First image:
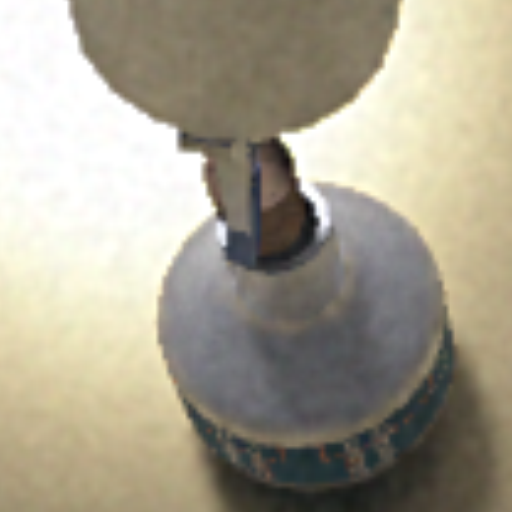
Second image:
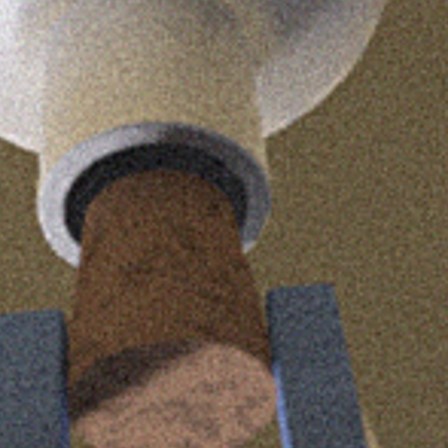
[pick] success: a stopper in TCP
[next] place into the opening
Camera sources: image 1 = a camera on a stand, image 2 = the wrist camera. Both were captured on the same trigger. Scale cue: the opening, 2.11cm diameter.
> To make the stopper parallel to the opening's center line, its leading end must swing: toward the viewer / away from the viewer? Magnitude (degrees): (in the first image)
0°
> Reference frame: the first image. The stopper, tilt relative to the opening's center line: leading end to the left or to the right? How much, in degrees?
0°
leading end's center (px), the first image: (265,222)
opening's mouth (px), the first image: (273,222)
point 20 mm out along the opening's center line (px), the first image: (260,181)
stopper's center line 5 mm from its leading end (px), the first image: (262,212)
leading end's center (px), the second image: (159,223)
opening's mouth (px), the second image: (155,211)
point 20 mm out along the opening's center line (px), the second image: (165,351)
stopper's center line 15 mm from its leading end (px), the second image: (166,325)
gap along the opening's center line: 0 mm
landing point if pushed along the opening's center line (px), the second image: (159,222)
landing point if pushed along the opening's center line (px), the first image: (265,222)
